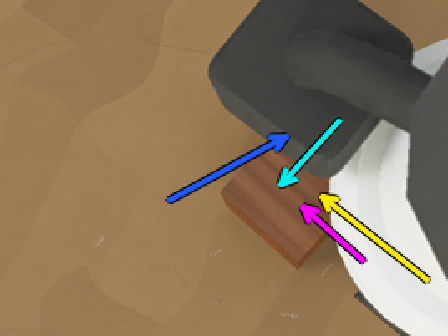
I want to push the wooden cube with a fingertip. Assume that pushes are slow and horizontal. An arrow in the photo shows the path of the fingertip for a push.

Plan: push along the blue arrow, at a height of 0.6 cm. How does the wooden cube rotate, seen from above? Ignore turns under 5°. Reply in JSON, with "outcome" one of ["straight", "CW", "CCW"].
{"outcome": "CW"}
